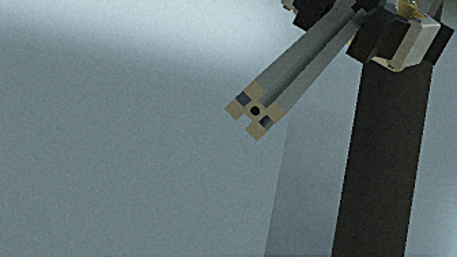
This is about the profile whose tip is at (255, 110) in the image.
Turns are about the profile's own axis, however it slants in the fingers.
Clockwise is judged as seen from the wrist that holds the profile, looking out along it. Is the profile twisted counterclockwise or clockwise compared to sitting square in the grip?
Counterclockwise
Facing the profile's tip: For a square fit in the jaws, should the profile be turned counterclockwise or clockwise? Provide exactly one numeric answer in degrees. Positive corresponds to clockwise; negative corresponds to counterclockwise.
-17.6
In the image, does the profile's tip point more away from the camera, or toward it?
Toward
